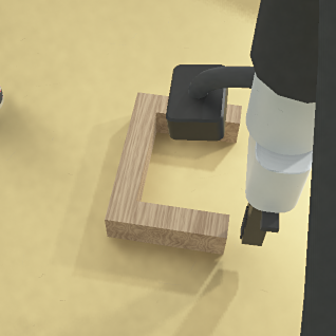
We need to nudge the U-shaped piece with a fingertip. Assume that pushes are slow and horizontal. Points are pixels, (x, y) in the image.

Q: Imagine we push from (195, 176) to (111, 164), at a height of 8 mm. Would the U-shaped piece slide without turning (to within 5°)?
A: Yes
